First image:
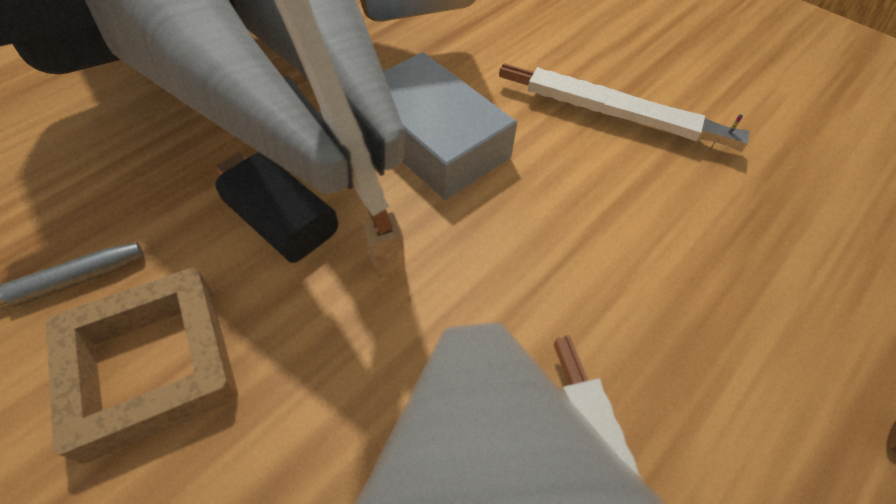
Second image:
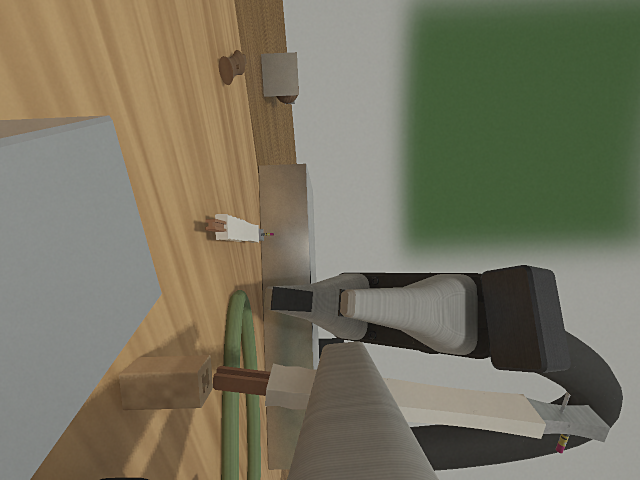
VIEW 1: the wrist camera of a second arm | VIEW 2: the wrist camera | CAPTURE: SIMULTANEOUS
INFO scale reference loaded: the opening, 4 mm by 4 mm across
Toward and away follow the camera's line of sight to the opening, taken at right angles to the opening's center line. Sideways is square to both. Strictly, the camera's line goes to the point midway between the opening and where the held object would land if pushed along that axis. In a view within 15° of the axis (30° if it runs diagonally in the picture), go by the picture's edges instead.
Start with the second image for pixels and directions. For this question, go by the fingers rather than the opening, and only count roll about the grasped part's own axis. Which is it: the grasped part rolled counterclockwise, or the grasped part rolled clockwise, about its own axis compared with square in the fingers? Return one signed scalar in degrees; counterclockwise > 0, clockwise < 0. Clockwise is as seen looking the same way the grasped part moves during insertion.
-5
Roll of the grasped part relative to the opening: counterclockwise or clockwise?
counterclockwise
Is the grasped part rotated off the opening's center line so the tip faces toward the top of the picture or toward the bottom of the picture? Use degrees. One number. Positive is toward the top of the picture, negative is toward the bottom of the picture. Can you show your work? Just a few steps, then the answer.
Tip at (215, 377)
50 mm back along its center line: (439, 404)
If it were straight, that would be at (442, 370)
The difference has a component of 34.8 px toward the bottom of the picture
At about 4.98 px/mm, that's 34.8 / 4.98 = 7.0 mm
Its back end leans asin(7.0 / 50) = 8° that way, so its tip points toward the top of the picture
Answer: 8
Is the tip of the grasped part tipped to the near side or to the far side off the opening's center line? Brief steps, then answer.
If it were straight, the grasped part would be seen about 73° from end-on
It's seen about 77° from end-on
Its back end leans 77 - 73 = 4° to the far side, so its tip points to the near side
Answer: near side
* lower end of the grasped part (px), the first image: (384, 227)
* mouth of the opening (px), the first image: (382, 227)
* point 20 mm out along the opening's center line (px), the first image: (375, 173)
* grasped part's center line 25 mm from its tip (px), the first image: (356, 161)
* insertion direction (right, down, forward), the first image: [-0.03, 0.57, 0.82]
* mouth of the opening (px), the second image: (205, 380)
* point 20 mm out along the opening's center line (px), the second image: (297, 377)
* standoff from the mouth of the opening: 1.7 mm
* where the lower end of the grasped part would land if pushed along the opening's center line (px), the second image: (207, 377)
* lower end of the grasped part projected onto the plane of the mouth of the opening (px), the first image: (384, 231)
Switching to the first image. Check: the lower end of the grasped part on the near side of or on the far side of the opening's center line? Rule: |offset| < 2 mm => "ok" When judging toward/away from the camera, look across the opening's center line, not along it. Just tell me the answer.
ok
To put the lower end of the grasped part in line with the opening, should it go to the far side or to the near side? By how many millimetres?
far side, 1.1 mm
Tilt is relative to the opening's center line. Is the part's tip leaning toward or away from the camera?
It's leaning away from the camera.
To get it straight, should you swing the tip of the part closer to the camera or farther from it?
closer
